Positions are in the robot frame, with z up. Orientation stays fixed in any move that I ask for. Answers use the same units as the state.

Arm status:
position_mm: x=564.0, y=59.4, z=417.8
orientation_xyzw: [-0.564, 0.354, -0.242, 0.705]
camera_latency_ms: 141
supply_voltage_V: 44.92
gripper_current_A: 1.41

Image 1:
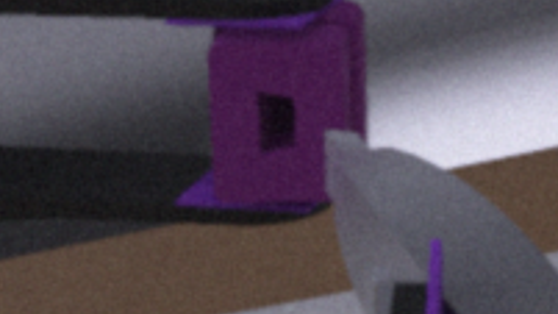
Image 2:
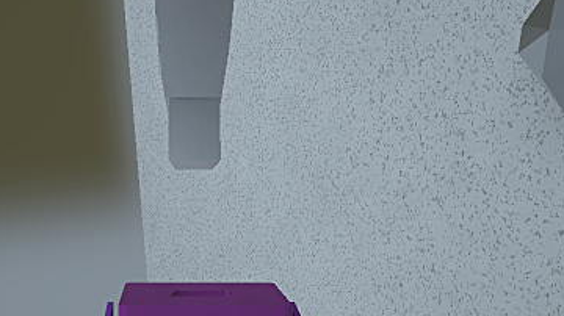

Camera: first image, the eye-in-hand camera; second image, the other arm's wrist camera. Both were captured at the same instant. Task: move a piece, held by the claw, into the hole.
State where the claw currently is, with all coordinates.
x=564.0, y=59.4, z=417.8
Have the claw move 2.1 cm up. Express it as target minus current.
x=0.0, y=0.0, z=21.0
